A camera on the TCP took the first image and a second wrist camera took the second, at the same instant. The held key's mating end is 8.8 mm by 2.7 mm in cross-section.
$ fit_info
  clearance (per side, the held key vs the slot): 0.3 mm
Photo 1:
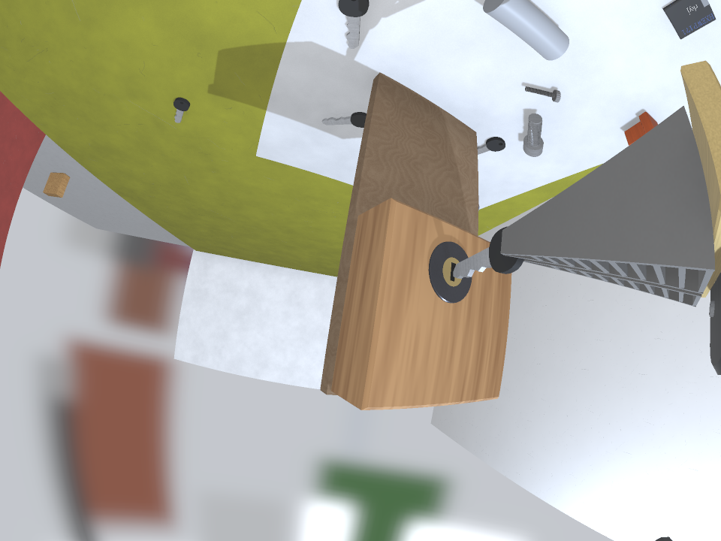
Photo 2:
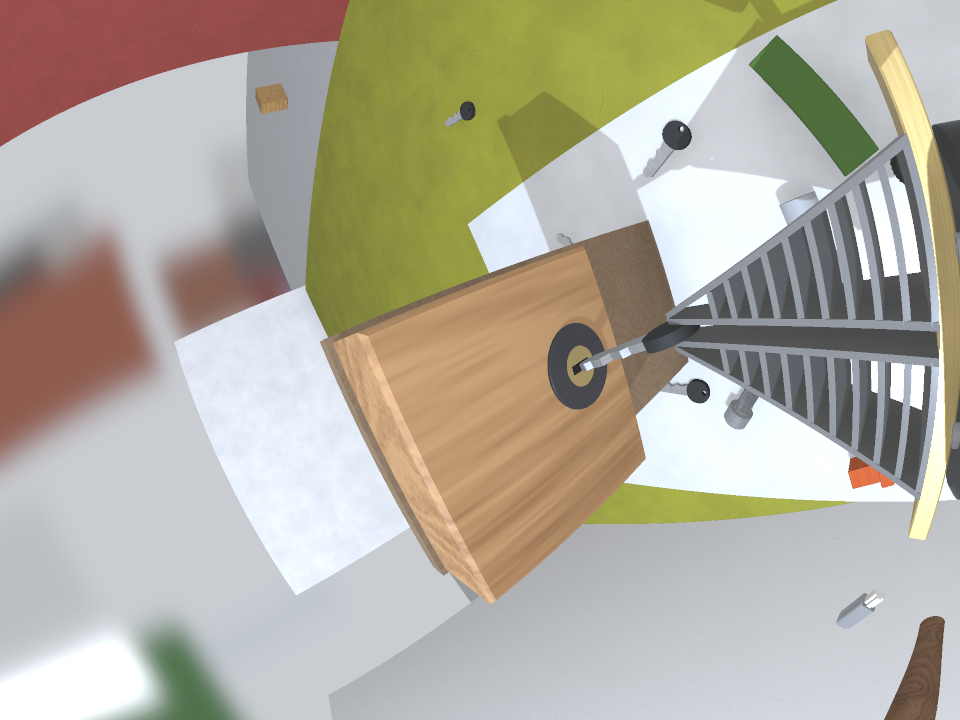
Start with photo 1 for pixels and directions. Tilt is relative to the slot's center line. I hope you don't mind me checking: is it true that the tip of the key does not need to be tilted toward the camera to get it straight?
No
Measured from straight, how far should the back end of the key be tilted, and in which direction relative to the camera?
9°, away from the camera
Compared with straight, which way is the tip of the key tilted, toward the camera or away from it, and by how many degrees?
Away from the camera, 9°
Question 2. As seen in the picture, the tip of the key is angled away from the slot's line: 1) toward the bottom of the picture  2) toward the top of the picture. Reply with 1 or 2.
1
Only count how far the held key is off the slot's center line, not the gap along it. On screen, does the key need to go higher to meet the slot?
Yes
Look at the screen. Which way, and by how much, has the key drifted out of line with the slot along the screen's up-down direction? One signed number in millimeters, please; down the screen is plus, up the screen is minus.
+1.4 mm
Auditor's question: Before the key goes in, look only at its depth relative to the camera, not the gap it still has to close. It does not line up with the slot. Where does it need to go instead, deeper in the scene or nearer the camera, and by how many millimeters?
Deeper in the scene, 1.0 mm
